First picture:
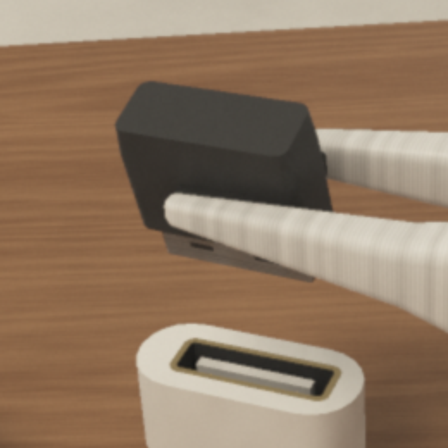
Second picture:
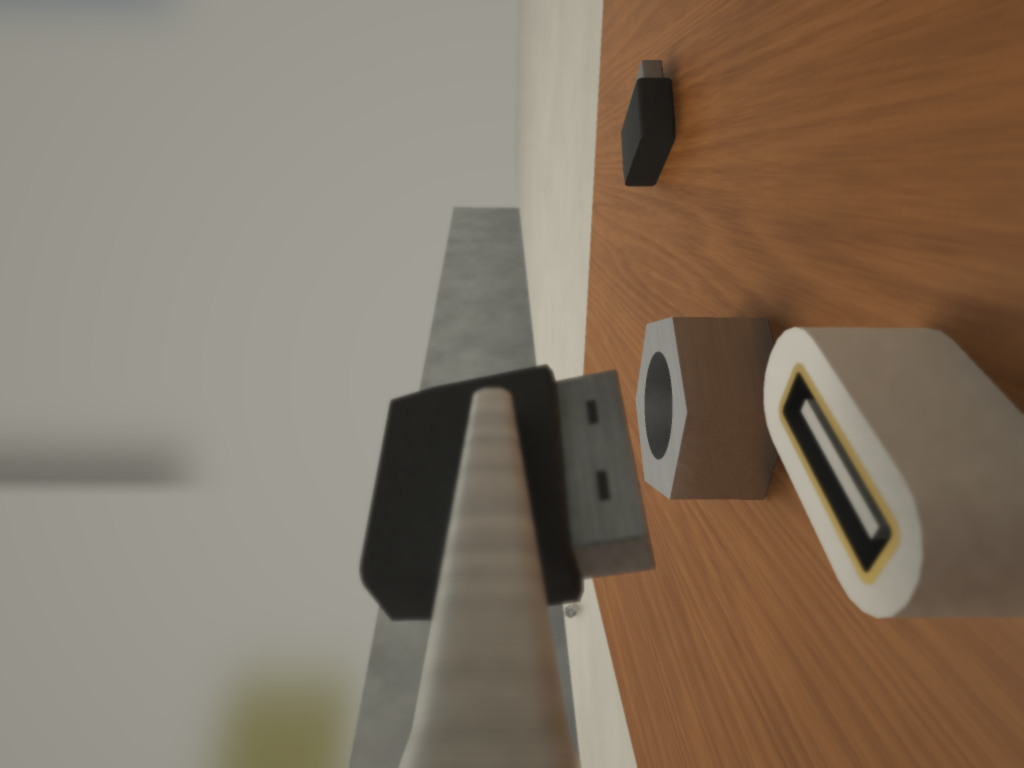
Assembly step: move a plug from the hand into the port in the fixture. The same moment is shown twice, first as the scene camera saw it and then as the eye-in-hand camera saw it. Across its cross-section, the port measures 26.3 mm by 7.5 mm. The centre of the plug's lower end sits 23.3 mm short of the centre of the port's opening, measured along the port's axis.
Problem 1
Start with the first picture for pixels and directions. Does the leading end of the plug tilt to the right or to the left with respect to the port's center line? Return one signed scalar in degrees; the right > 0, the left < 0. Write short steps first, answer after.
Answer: Leading end at (246, 253)
30 mm back along its center line: (210, 119)
If it were straight, that would be at (235, 87)
The difference has a component of 26.6 px to the left
At about 6.75 px/mm, that's 26.6 / 6.75 = 3.9 mm
Its rear end leans asin(3.9 / 30) = 7° that way, so its leading end points to the right
=> +7
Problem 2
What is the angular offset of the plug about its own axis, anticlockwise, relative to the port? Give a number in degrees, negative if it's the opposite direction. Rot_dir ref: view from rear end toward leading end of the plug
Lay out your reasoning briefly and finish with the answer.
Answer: Across its leading end, its midline runs from (175, 239) to (320, 268)
Matched to the port, that would run from (174, 242) to (322, 265)
So it's rolled about 3° clockwise
=> -3
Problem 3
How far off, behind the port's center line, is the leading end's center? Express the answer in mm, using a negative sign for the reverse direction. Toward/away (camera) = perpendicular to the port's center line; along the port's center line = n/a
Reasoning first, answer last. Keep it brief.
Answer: The first picture: leading end at (246, 253), port at (254, 368)
The second picture: leading end at (634, 459), port at (828, 462)
Let g be the gap along the axis, d the offset away from the first picture's camera, and s the offset to the right in the first picture
s ≈ 0.0 mm
In the first picture it looks 18.5 mm out along the axis: 0.79 g + 0.61 d = 18.5
In the second picture it looks -0.3 mm across the axis (down is positive): -0.92 d + 0.39 s = -0.3
Solving: g = 23.2 mm, d = 0.3 mm
=> +0.3
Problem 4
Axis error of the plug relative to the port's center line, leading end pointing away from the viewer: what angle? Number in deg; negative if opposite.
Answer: +14
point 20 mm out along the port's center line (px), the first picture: (247, 270)
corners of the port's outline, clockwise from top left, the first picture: (191, 341), (336, 370), (321, 397), (174, 366)
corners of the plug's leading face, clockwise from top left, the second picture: (616, 366), (623, 403), (656, 571), (649, 536)
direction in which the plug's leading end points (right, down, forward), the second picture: [0.97, -0.19, -0.17]
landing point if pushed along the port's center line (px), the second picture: (829, 460)
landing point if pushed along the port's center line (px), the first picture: (254, 367)
